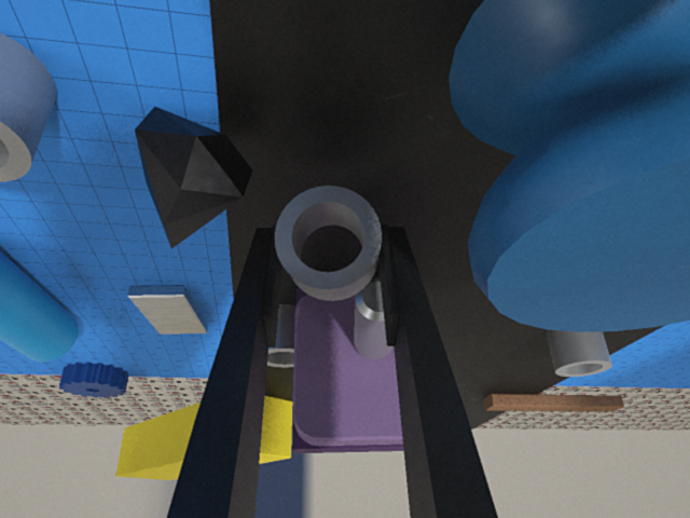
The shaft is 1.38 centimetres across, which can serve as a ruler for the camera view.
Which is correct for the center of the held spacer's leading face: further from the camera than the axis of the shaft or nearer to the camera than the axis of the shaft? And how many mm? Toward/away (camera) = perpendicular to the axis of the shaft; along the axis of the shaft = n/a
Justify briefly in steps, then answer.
Leading end at (332, 255), shaft at (379, 296)
Gap along the axis ≈ 14.1 mm
Pushed straight on, it lands at (333, 279)
Its miss has a component of 15.1 px further from the camera
Scale that way ≈ 3.12 px/mm
Offset = 15.1 / 3.12 = 4.8 mm
Answer: 4.8 mm further
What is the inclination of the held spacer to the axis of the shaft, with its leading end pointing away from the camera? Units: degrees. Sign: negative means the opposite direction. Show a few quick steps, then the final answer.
Leading end at (332, 255)
10 mm back along its center line: (330, 246)
If it were straight, that would be at (331, 235)
The difference has a component of 10.2 px nearer to the camera
At about 3.44 px/mm, that's 10.2 / 3.44 = 3.0 mm
Its rear end leans asin(3.0 / 10) = 17° that way, so its leading end points further from the camera
Answer: 17
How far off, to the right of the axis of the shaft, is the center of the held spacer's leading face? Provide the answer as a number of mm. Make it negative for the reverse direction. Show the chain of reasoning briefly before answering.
Leading end at (332, 255), shaft at (379, 296)
Gap along the axis ≈ 14.1 mm
Pushed straight on, it lands at (333, 279)
Its miss has a component of 46.6 px to the left
Scale that way ≈ 3.47 px/mm
Offset = 46.6 / 3.47 = 13.4 mm
Answer: -13.4
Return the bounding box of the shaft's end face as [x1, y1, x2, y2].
[362, 281, 396, 311]
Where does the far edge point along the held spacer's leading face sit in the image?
(334, 211)
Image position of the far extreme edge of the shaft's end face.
(379, 281)
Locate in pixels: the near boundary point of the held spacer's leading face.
(330, 300)
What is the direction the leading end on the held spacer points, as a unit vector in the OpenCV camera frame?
[0.03, 0.22, 0.98]
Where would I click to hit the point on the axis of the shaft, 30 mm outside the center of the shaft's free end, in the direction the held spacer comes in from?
(386, 241)
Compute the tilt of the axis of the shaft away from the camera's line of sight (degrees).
26
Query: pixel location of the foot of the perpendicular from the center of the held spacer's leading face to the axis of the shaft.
(382, 273)
